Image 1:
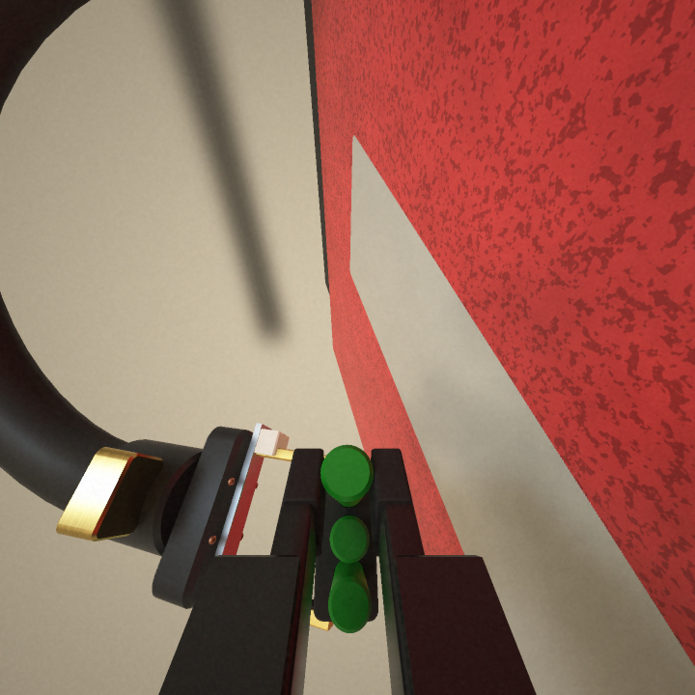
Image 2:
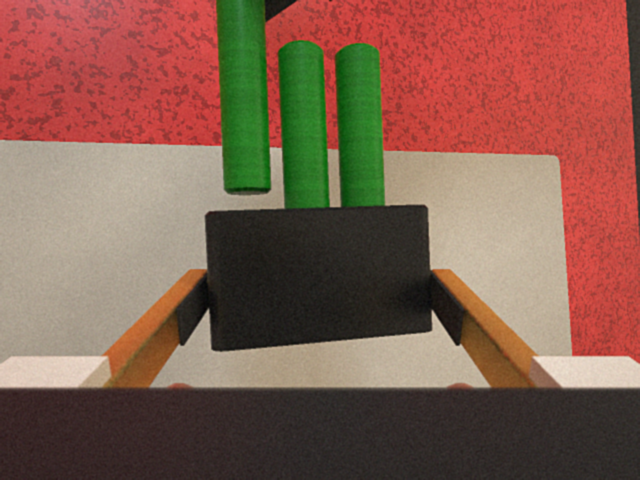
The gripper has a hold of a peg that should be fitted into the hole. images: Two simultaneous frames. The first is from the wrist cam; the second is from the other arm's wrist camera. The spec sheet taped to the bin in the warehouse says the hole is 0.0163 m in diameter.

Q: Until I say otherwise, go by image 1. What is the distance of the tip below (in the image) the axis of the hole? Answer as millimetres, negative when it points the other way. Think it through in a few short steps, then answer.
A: Tip at [349, 491], hole at [348, 492]
Gap along the axis ≈ 6.5 mm
Pushed straight in, it lands at [348, 492]
Its miss has a component of 0.1 px down in the image
Scale that way ≈ 1.89 px/mm
Offset = 0.1 / 1.89 = 0.1 mm
Answer: 0.1
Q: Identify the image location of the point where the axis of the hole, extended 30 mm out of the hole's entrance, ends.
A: [349, 487]
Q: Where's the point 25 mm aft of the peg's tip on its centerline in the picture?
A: [348, 488]
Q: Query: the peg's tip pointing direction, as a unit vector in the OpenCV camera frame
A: [0.01, 0.49, 0.87]
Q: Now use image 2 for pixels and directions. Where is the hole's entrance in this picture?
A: [248, 212]
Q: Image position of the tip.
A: [248, 193]
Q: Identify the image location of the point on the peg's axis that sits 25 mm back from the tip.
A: [245, 118]
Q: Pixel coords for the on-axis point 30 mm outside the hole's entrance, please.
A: [244, 122]
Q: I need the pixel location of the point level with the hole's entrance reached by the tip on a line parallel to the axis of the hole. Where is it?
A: [248, 212]
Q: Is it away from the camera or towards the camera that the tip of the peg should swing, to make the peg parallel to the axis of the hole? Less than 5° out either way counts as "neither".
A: neither
